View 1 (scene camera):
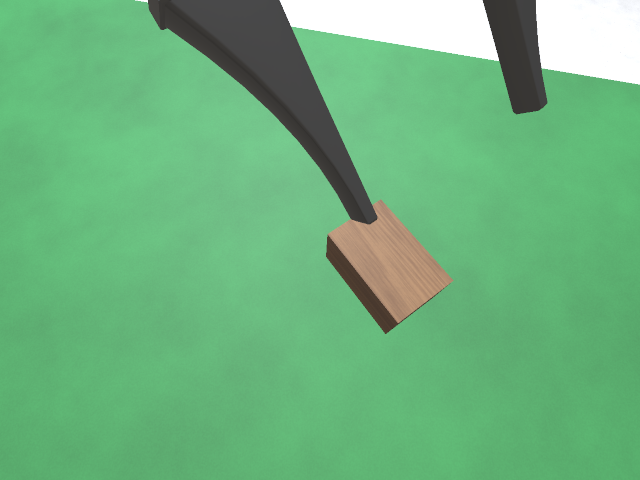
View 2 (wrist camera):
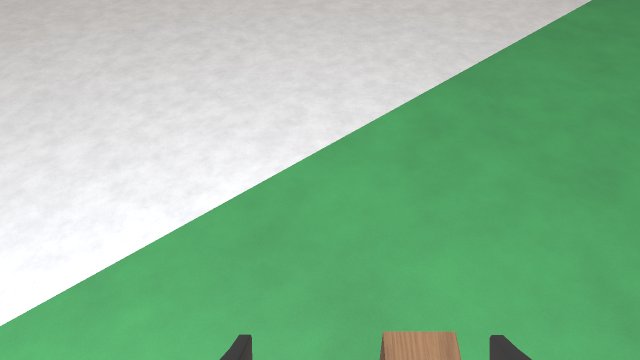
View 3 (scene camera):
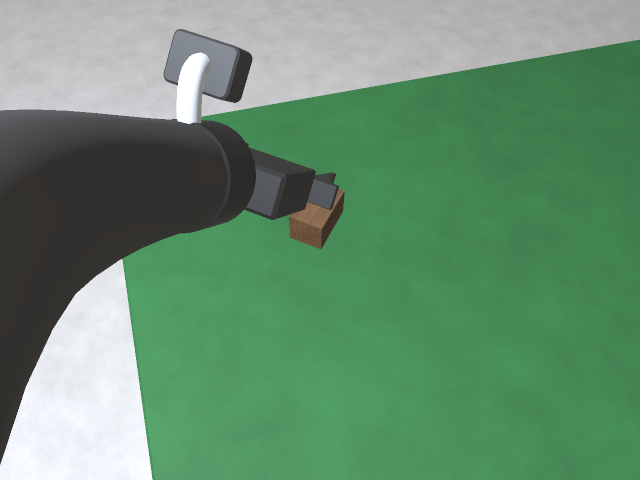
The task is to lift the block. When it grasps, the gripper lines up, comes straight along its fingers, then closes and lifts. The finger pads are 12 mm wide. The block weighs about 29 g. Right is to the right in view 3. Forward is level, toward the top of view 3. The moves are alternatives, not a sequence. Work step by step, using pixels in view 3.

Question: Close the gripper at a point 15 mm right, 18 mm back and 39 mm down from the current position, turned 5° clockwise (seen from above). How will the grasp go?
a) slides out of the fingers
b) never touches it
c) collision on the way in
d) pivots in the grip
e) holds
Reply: Open fingertips: (267, 194) and (344, 228)
Their height above the table: 35 mm
Way in: clear.
Between the pads: nothing. They close 1 mm to the side of it.
Answer: b

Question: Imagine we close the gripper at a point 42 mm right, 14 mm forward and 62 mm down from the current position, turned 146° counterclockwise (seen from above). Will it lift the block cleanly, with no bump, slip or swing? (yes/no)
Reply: Open fingertips: (313, 175) and (357, 229)
Their height above the table: 12 mm
Way in: clear.
The fingers overlap it by 12 mm from their tips.
They meet a corner or a slope.
That's too steep for friction to hold.
Answer: no

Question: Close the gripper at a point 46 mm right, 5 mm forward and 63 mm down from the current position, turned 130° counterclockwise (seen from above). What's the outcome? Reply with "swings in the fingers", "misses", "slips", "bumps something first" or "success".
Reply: Open fingertips: (326, 179) and (351, 240)
Their height above the table: 11 mm
Way in: clear.
The fingers overlap it by 13 mm from their tips.
They meet a corner or a slope.
That's too steep for friction to hold.
Answer: slips
